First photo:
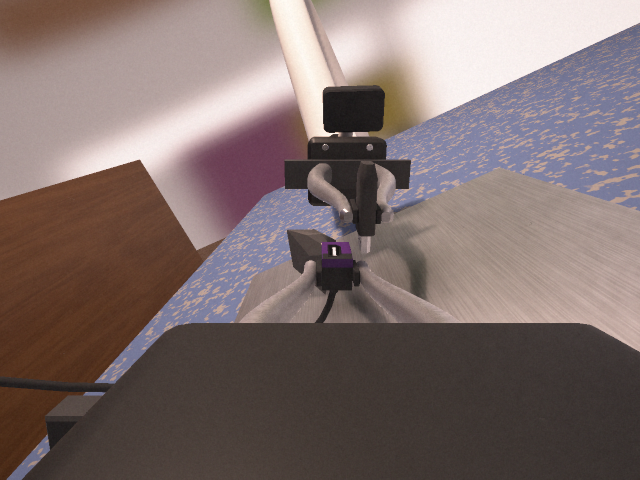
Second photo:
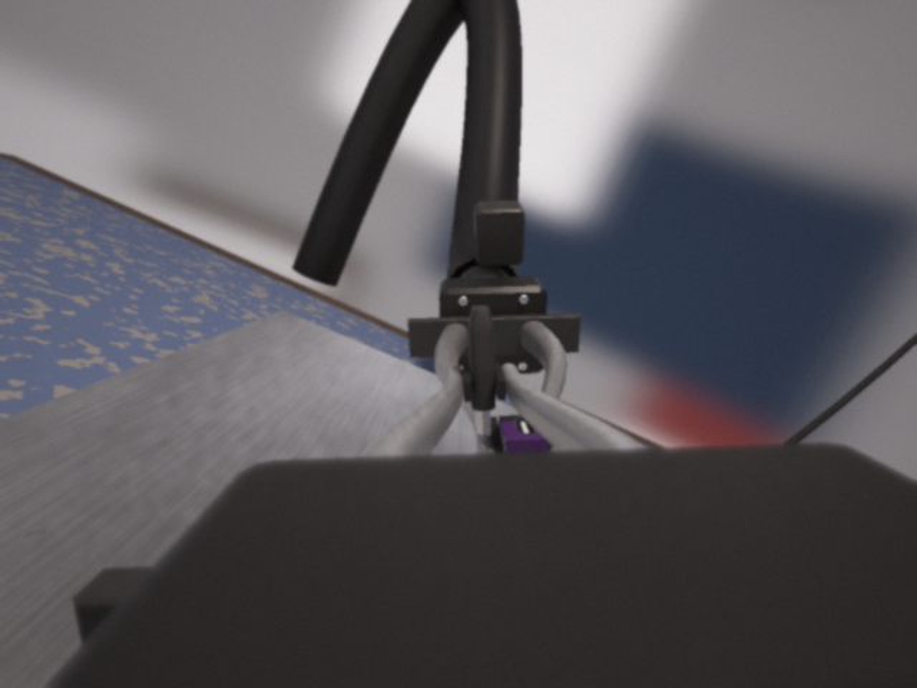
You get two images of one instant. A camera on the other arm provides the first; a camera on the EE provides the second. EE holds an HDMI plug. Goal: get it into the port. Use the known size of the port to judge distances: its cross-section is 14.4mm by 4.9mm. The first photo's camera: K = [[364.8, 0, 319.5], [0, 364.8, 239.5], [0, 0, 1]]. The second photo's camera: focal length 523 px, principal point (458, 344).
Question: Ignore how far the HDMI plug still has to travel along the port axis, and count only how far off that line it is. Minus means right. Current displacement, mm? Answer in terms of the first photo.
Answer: -14.2 mm
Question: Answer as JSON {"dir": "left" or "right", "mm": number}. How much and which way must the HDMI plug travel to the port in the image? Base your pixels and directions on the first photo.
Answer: {"dir": "left", "mm": 14.2}
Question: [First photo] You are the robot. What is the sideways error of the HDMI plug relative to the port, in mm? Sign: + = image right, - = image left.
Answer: +14.2 mm
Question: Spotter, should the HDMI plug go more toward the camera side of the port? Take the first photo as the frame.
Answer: Yes
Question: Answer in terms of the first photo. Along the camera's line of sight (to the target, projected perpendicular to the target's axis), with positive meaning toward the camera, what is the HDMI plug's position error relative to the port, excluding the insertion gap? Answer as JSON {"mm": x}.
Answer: {"mm": -3.0}
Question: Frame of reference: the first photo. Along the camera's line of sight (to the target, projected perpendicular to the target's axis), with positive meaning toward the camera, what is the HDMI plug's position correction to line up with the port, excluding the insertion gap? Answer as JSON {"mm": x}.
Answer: {"mm": 3.0}
